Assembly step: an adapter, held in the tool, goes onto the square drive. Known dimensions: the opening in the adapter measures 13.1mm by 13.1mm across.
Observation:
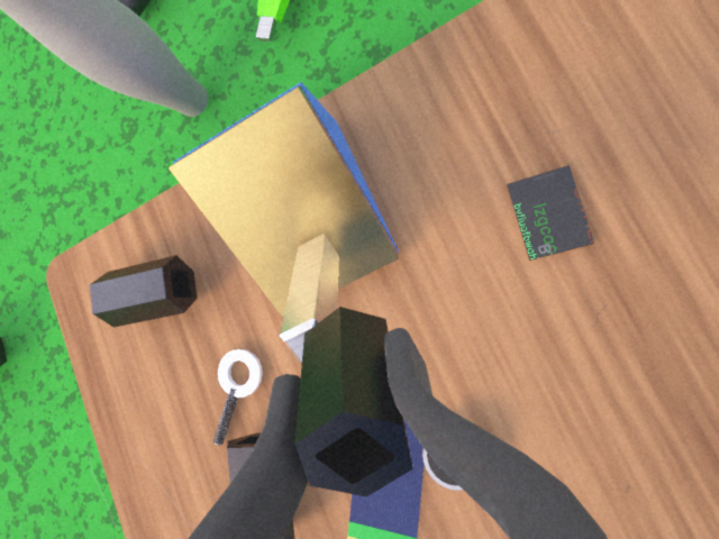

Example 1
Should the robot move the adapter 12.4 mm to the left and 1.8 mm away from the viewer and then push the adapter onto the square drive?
Not yet. Turn the adapter 11.6 degrees clockwise, as seen from its rear end. Then make that move, and guide it straight on.

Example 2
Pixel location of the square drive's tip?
(307, 345)

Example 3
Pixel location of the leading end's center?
(349, 344)

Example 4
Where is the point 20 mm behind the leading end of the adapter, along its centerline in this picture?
(352, 392)

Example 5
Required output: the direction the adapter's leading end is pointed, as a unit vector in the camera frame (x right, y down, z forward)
[-0.03, -0.46, 0.88]

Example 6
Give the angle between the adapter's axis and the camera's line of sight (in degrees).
37.3

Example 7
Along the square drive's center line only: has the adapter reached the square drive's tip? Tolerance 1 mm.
yes

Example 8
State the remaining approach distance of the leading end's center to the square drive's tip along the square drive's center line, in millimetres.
1.0 mm

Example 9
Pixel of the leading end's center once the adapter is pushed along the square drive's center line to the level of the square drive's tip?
(349, 342)

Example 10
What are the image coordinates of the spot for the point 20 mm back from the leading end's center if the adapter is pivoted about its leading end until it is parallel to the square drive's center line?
(349, 392)

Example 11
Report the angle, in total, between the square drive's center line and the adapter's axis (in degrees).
1.6
